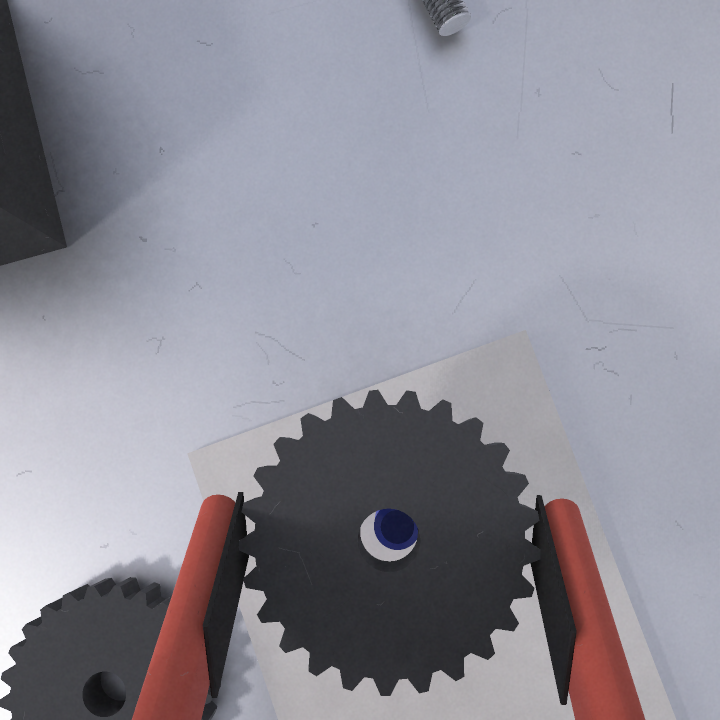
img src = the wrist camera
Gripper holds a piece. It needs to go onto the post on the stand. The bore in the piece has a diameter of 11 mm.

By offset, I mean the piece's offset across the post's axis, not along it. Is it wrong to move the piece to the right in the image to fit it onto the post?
No
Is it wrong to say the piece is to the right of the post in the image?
Yes
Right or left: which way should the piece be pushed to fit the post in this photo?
It should be pushed to the right.
